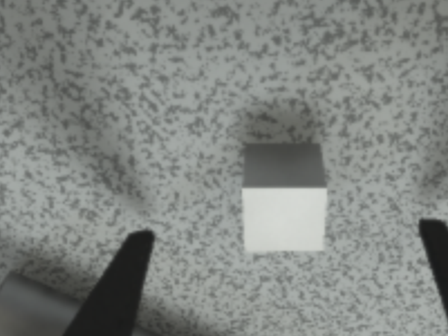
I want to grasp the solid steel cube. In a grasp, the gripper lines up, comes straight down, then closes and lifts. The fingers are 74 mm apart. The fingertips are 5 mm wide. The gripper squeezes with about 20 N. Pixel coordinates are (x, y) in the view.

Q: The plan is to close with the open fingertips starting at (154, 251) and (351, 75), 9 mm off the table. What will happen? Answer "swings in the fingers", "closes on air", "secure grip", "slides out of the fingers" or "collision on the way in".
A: slides out of the fingers
